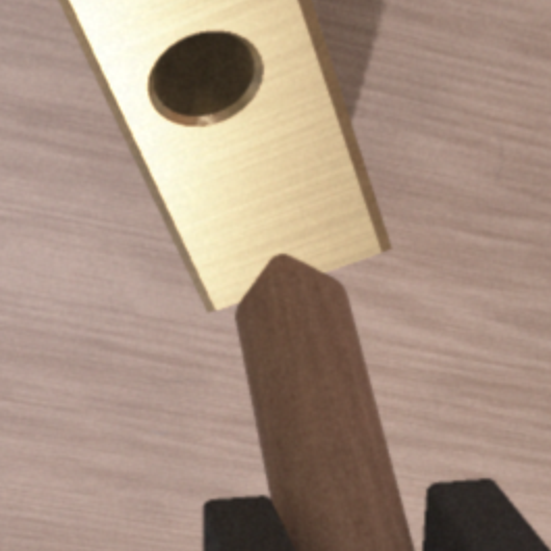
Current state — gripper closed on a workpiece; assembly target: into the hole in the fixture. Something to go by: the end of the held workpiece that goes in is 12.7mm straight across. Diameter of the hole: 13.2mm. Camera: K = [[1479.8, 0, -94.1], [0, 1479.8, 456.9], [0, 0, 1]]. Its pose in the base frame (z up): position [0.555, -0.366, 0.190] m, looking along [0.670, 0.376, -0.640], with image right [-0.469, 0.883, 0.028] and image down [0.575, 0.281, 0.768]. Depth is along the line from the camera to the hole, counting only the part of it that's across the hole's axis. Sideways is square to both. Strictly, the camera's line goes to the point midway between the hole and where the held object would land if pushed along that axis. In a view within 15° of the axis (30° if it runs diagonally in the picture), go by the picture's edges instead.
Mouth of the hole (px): (205,80)
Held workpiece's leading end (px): (280,262)
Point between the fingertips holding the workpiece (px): (345,540)
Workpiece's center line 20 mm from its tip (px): (310,392)
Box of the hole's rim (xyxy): [154, 36, 255, 121]
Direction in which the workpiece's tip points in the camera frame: [-0.01, -0.79, 0.61]
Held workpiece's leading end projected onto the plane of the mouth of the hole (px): (234,94)
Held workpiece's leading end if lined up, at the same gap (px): (248,247)
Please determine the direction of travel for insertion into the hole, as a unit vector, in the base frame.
[0.00, 0.00, -1.00]
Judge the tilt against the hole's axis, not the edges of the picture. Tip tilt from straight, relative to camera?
2° toward the camera.
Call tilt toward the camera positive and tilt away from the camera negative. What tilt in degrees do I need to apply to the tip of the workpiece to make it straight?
-2°
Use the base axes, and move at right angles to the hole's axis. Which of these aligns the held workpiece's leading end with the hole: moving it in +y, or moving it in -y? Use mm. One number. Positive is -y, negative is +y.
5
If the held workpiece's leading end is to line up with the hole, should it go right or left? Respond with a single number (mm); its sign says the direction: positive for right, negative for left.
-3
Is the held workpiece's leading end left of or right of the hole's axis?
Right
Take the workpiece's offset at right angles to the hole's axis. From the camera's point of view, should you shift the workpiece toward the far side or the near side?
The near side
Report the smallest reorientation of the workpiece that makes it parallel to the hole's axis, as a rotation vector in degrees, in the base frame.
[0, -3, 0]
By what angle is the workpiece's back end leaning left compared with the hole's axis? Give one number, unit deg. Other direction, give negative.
2
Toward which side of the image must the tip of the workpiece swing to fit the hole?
Left
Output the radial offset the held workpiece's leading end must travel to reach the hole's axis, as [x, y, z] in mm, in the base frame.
[-0.1, -4.8, 0.0]
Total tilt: 3°
